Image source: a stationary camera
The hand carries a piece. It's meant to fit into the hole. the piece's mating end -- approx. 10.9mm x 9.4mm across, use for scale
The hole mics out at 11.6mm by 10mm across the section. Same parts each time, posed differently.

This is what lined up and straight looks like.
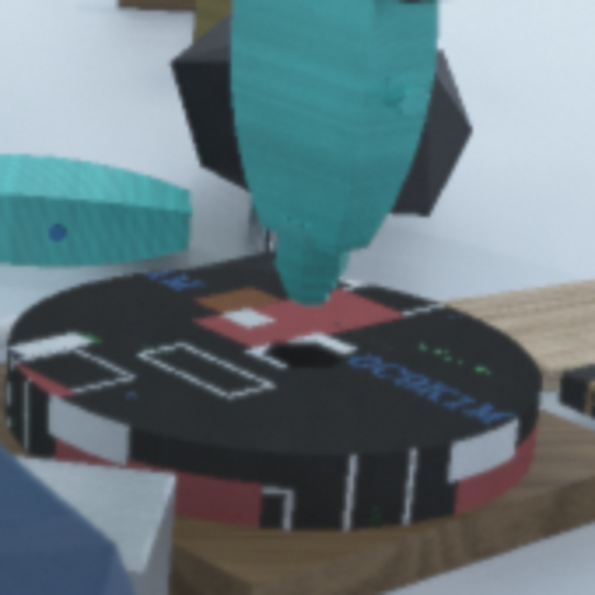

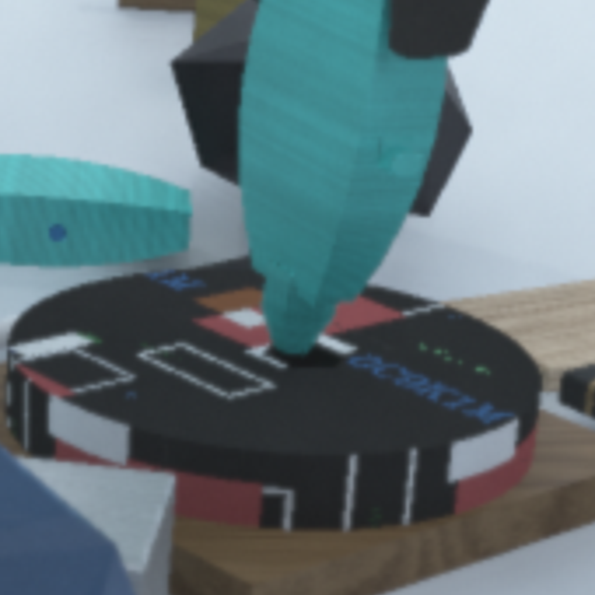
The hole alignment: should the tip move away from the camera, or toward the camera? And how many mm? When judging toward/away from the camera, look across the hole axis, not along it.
away, 2 mm

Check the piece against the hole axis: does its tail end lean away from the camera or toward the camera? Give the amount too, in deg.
0°

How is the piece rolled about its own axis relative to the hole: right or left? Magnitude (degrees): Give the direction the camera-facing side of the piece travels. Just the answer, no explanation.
left, 7°

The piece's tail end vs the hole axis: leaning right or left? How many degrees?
right, 6°
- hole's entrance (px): (303, 354)
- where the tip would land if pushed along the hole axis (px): (289, 358)
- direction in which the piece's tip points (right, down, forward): [-0.18, 0.93, 0.33]

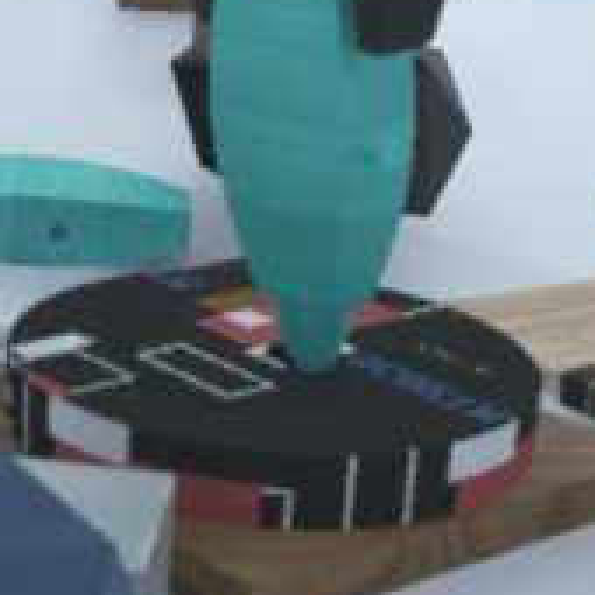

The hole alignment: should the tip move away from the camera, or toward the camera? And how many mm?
away, 7 mm

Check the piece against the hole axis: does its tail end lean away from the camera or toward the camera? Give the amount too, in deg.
away, 2°

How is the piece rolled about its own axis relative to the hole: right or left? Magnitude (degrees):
left, 2°

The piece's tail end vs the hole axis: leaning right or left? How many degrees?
left, 6°
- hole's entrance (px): (303, 354)
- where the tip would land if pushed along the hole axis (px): (315, 371)
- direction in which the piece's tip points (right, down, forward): [0.02, 0.95, 0.30]

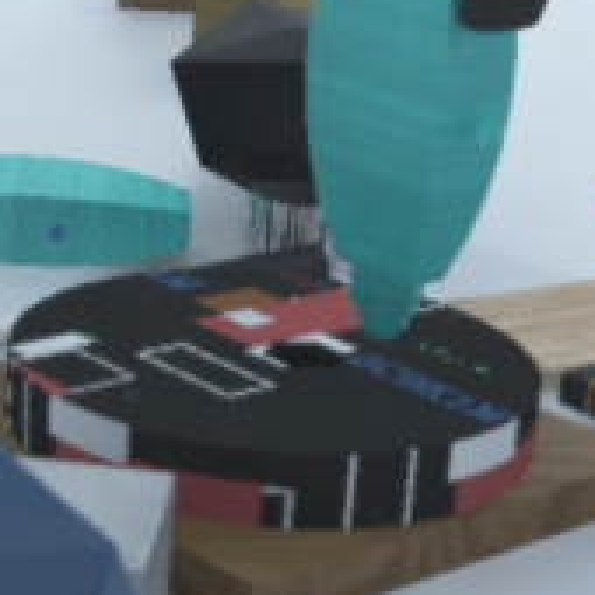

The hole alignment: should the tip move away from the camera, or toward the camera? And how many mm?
away, 6 mm

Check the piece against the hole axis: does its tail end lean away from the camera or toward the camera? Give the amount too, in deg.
0°

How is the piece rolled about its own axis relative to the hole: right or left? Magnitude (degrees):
left, 3°

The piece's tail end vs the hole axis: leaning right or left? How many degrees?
0°
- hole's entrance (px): (303, 354)
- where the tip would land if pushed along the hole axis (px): (377, 376)
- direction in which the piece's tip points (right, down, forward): [-0.08, 0.94, 0.33]

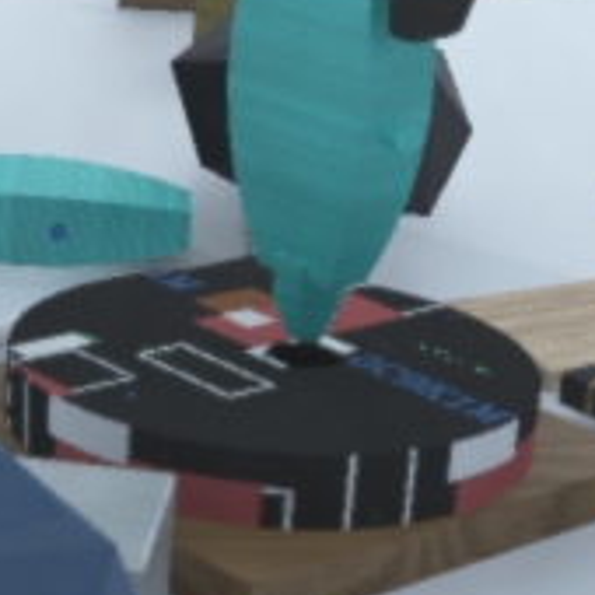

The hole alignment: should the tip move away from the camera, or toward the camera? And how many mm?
0 mm

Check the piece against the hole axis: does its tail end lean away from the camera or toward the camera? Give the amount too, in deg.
0°

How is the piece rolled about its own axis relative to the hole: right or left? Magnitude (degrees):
0°

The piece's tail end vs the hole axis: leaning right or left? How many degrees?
0°
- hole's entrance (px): (303, 354)
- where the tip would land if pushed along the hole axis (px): (304, 354)
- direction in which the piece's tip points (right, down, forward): [-0.08, 0.94, 0.33]

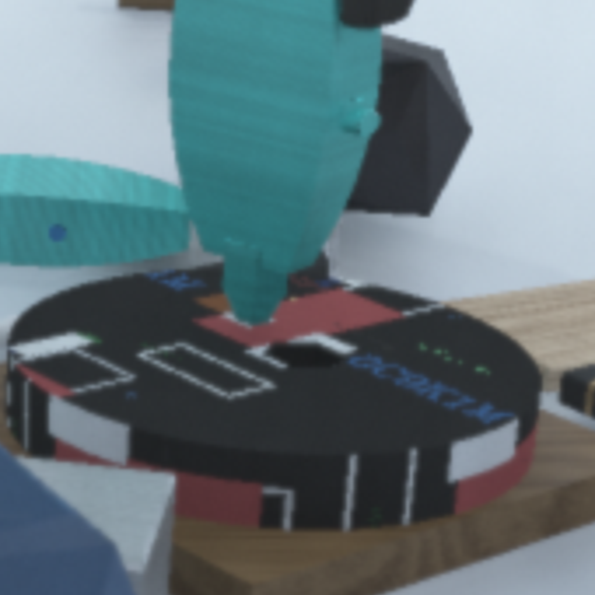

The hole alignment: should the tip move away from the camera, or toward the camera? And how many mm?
toward, 8 mm

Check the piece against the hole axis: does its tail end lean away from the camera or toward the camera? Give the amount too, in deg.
0°

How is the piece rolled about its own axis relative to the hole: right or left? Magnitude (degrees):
right, 14°

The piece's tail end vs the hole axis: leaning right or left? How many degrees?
0°
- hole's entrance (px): (303, 354)
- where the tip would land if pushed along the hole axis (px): (251, 332)
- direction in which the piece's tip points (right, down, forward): [-0.08, 0.94, 0.33]

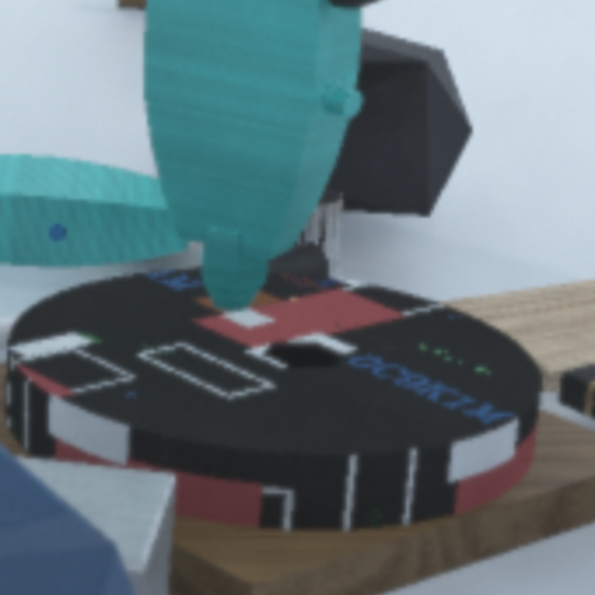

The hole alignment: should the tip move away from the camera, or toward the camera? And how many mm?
toward, 3 mm

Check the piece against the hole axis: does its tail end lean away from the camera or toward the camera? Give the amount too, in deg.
0°

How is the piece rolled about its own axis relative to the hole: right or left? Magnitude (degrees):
right, 19°

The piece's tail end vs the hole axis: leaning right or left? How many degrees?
0°
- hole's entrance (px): (303, 354)
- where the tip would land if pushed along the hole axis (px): (228, 340)
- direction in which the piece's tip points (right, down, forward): [-0.08, 0.94, 0.33]

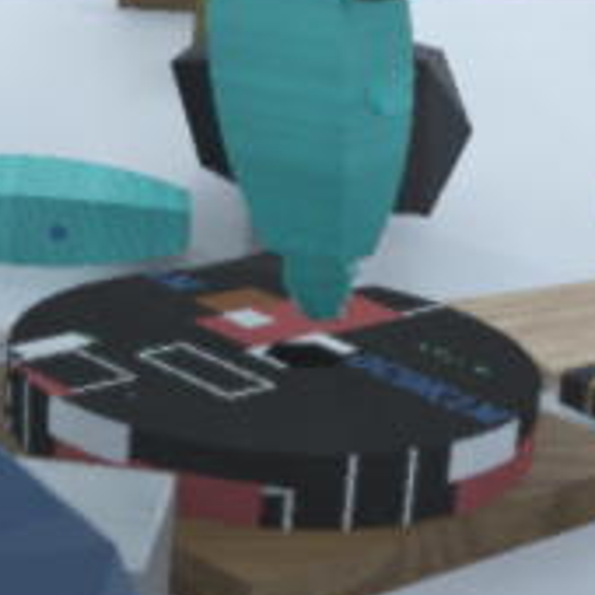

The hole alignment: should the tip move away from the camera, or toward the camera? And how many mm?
away, 1 mm

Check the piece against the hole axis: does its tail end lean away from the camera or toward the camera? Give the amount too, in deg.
away, 1°

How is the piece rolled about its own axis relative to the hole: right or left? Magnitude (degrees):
0°

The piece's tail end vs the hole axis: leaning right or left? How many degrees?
left, 8°
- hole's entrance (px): (303, 354)
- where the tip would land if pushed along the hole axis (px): (319, 359)
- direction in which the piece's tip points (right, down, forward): [0.06, 0.95, 0.31]
